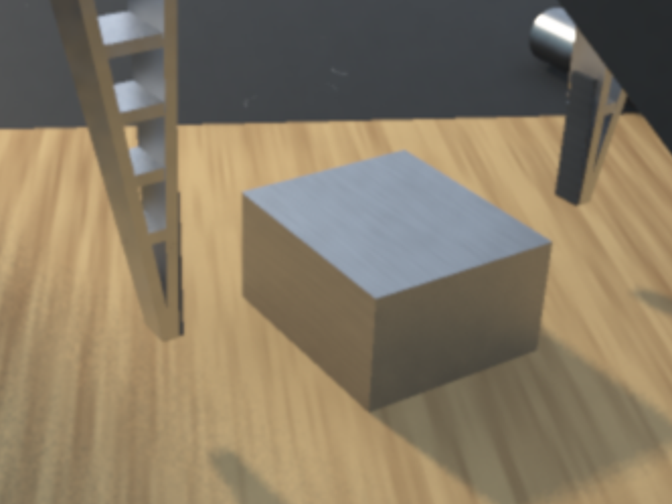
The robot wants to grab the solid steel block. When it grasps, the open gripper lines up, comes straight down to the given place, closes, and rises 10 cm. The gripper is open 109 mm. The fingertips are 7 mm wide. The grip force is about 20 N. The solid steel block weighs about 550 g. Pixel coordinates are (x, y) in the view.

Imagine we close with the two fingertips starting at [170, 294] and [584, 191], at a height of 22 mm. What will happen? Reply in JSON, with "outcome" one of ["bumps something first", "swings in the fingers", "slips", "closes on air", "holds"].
{"outcome": "holds"}
